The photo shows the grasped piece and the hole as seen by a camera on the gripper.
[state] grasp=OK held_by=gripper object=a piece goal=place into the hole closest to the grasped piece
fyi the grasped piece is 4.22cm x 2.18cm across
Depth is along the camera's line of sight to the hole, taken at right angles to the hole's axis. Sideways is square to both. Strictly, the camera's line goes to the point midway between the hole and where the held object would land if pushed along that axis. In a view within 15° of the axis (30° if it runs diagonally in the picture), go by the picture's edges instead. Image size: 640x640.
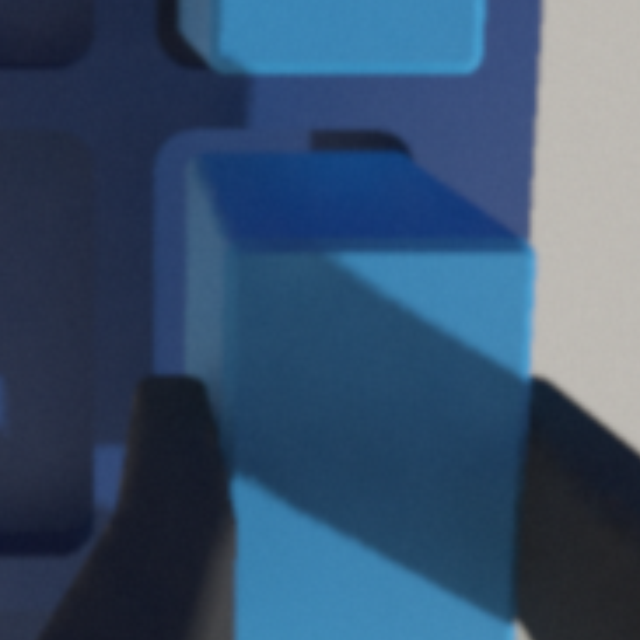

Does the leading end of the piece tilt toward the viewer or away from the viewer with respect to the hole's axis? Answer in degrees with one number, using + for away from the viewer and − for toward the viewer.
0
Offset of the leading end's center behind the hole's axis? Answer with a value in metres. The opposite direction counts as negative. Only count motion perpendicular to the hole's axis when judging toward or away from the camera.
-0.002
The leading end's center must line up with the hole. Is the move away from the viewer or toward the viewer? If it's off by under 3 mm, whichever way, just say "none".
none
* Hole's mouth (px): (280, 350)
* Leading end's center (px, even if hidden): (293, 358)
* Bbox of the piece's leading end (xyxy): [191, 160, 400, 547]
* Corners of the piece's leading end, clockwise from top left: (196, 160), (400, 160), (385, 547), (191, 547)
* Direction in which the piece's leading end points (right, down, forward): [0.00, -0.18, 0.98]
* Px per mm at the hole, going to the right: 9.3
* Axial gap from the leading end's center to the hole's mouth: 0.010 m
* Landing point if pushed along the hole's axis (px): (280, 331)
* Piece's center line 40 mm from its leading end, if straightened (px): (369, 519)
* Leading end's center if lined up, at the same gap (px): (293, 378)
